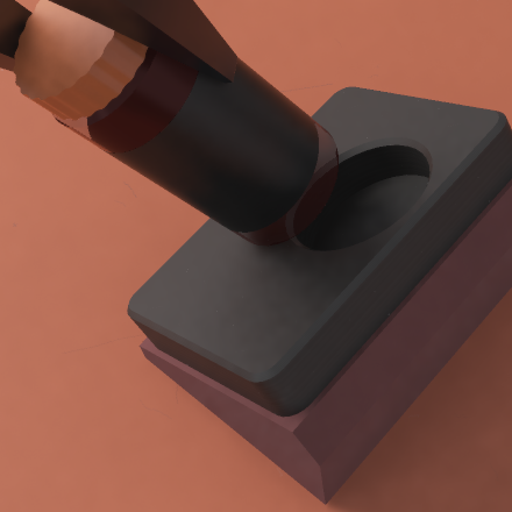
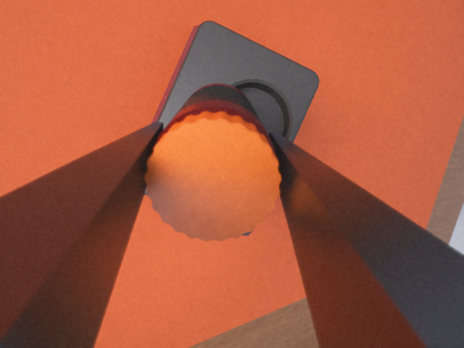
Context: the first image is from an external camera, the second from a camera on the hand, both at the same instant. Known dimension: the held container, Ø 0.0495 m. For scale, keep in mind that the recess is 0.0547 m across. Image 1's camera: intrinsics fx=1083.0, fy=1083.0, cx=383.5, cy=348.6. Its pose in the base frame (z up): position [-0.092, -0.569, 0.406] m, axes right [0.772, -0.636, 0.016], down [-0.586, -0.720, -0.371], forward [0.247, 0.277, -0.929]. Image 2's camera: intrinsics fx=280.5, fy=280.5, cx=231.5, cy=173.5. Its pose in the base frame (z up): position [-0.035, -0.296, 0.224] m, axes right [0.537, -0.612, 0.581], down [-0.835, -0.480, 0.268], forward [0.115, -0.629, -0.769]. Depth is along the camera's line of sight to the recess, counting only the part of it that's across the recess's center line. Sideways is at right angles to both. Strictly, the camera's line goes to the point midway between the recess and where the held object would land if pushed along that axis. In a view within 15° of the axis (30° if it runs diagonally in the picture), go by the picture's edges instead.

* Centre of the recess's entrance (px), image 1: (357, 192)
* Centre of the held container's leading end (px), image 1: (286, 185)
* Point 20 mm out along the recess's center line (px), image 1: (332, 149)
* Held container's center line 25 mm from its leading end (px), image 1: (242, 153)
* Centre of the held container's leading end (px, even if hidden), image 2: (218, 120)
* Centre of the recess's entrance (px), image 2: (253, 119)
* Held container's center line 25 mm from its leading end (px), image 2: (218, 129)
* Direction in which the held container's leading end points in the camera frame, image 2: [-0.02, -0.39, 0.92]
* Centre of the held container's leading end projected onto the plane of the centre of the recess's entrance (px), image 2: (218, 122)
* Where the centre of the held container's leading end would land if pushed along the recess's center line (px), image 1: (298, 204)
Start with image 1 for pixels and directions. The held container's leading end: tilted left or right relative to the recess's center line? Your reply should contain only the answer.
Right
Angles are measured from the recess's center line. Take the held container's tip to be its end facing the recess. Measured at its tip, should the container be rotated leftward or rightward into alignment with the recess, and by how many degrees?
Leftward, 15.5°
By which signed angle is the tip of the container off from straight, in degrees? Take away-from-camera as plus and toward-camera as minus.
+13.8°
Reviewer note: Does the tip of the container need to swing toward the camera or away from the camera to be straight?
The tip needs to swing 13.8° toward the camera.
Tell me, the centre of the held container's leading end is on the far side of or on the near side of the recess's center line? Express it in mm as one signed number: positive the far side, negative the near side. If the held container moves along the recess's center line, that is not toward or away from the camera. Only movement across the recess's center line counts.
15
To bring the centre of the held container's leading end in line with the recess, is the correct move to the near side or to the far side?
Near side
